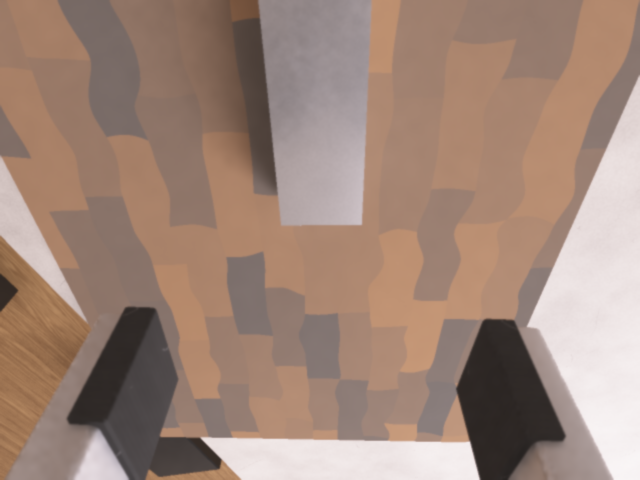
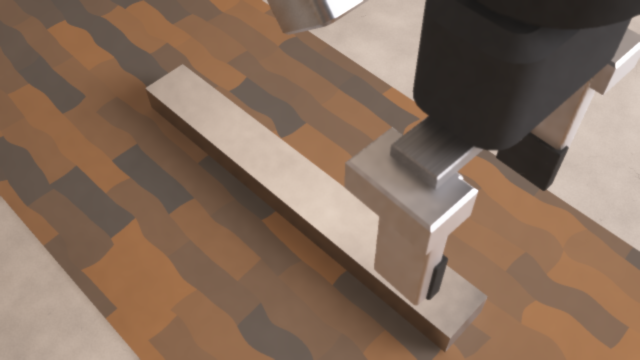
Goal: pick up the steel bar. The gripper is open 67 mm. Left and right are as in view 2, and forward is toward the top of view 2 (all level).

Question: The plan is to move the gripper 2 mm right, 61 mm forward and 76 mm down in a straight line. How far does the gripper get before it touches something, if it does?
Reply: About 90 mm
